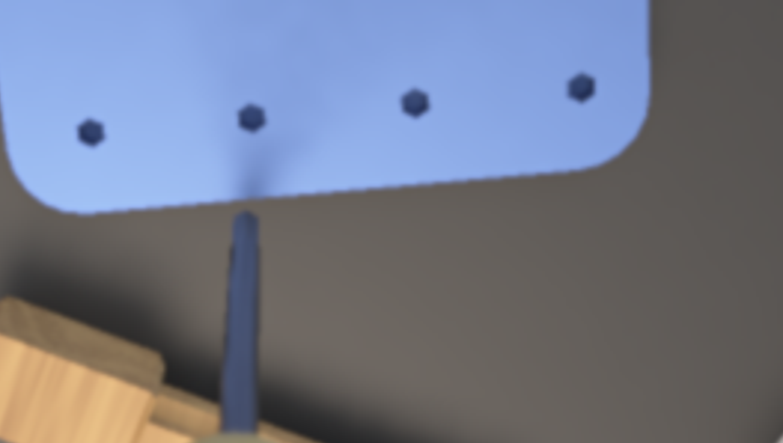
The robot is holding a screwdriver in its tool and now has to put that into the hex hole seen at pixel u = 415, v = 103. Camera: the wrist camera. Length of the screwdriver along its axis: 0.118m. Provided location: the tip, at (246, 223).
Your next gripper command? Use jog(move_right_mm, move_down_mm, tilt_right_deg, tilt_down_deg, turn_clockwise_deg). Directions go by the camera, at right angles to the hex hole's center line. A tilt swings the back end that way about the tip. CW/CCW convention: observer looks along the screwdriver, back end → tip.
jog(18.2, -13.4, -2, -1, -6)
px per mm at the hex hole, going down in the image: 9.1
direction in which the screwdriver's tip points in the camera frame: [0.03, -0.34, 0.94]
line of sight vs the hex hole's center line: 13°
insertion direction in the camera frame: [0.05, -0.33, 0.94]
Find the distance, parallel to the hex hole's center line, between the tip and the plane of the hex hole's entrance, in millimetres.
Unclear when looking along the axis: about 0 to 10 mm. A side view would settle it.
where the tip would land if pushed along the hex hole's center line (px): (246, 219)
